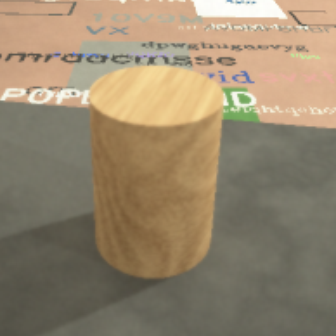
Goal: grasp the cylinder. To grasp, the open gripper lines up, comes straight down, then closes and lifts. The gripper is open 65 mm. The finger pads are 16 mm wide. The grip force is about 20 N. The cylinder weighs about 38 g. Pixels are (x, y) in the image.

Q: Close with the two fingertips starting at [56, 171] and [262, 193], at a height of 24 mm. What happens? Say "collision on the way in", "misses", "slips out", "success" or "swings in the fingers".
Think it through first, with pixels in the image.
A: Way in: clear.
The fingers overlap it by 30 mm from their tips.
Width at the pads: 38 mm
Once gripped, the pads press on it head-on.
Weight: about 38 g
Center of mass: [154, 168], 3 mm horizontally from the middle of where it's gripped
The pads can hold that.
Answer: success
